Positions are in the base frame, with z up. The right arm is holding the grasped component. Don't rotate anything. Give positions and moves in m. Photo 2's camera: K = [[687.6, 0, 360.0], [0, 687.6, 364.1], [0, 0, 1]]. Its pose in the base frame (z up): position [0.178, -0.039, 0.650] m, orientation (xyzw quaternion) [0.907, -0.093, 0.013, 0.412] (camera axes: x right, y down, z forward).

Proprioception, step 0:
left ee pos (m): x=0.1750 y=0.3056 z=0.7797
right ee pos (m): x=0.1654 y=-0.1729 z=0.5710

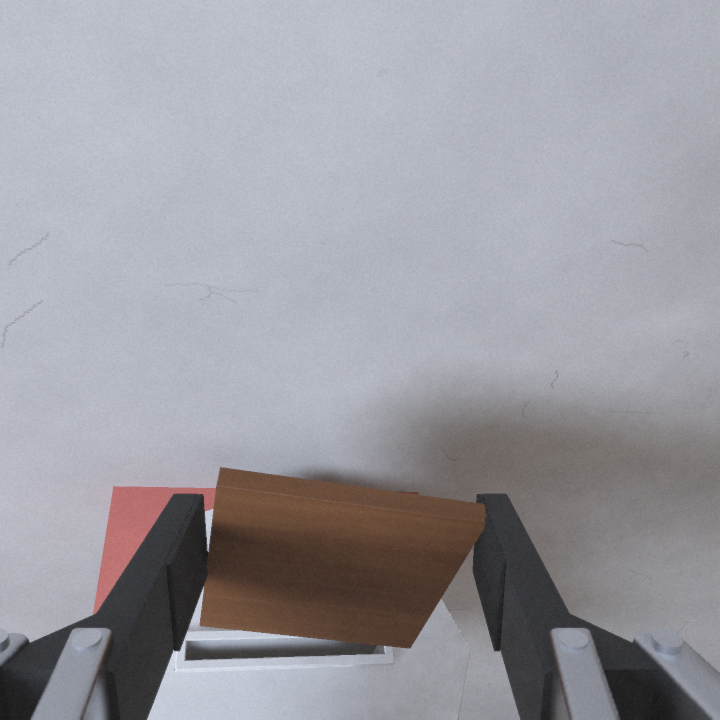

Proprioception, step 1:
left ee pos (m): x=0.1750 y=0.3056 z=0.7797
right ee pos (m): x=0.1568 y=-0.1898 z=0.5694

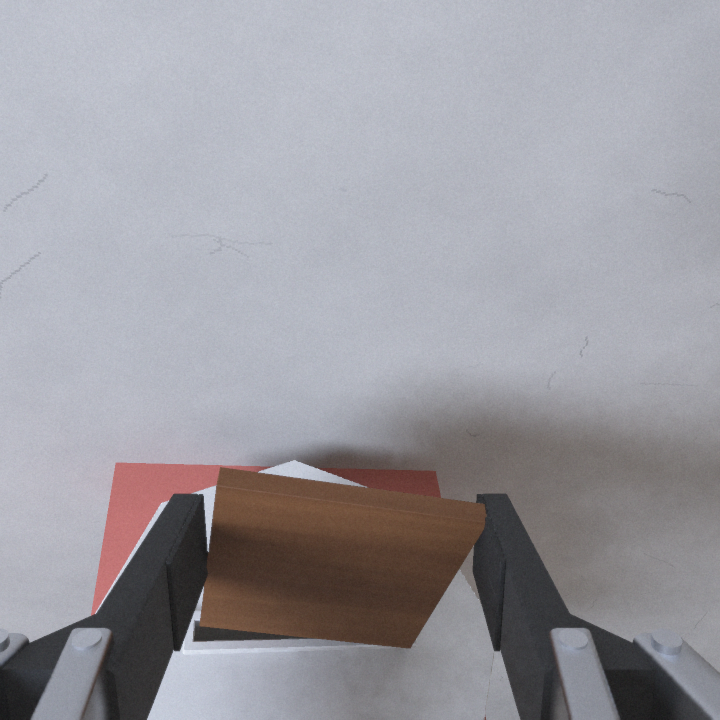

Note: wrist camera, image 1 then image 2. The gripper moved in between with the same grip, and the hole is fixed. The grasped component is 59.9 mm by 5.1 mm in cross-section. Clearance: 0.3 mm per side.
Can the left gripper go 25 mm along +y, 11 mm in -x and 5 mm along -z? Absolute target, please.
x=0.1640 y=0.3306 z=0.7747
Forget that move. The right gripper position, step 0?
x=0.1654 y=-0.1729 z=0.5710
